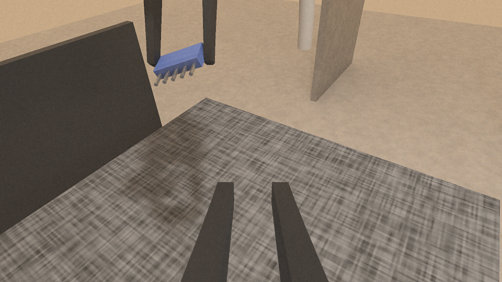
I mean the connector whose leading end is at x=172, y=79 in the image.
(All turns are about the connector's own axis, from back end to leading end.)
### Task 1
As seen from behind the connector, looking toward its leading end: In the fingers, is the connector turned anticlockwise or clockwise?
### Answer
clockwise
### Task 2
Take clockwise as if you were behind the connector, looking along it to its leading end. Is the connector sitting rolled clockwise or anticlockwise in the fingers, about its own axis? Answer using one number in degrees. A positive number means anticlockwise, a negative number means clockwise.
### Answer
-16
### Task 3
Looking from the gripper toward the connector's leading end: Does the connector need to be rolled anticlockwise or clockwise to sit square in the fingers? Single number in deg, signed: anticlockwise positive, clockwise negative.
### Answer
16
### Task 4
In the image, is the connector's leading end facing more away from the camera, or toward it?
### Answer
toward
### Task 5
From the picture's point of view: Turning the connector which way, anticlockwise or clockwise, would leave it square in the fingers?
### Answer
clockwise
